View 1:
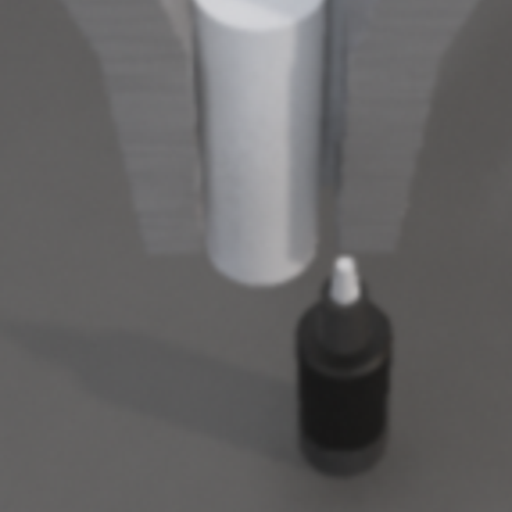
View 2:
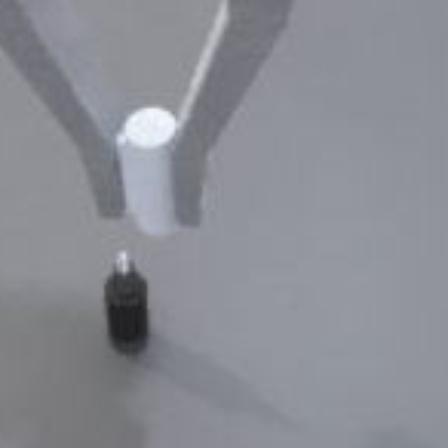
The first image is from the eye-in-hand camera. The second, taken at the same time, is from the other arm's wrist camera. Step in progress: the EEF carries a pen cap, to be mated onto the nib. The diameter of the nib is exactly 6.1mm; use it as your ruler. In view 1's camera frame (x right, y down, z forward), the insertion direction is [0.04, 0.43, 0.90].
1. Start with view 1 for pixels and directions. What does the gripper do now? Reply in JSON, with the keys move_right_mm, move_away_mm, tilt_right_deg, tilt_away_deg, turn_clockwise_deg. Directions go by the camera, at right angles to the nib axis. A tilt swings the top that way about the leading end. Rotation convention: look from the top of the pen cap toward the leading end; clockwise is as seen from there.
{"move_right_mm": 8.8, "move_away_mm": 4.8, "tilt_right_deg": -2, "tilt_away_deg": -3, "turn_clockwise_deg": 0}
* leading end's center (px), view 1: (261, 243)
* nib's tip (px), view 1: (344, 263)
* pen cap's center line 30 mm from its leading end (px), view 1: (259, 9)
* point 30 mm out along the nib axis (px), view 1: (347, 63)
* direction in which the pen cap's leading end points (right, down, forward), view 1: [0.00, 0.47, 0.89]
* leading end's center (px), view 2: (159, 218)
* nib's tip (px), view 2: (122, 255)
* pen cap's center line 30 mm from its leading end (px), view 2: (151, 135)
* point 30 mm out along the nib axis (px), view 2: (116, 175)
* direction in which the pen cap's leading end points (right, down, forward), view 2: [0.09, 0.57, 0.82]
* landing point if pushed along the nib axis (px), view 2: (160, 244)
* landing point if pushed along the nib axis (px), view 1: (265, 302)
